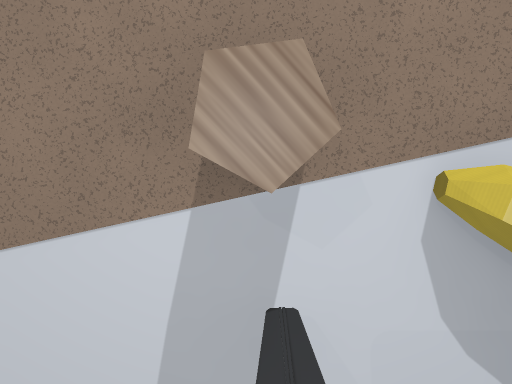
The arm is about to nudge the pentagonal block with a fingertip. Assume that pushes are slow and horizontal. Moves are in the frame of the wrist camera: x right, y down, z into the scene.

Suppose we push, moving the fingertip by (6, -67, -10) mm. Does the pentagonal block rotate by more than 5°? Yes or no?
Yes

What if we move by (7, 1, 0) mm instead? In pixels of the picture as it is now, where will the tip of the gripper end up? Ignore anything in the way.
(302, 314)

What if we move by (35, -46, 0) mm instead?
(391, 165)

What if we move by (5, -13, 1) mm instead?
(296, 271)
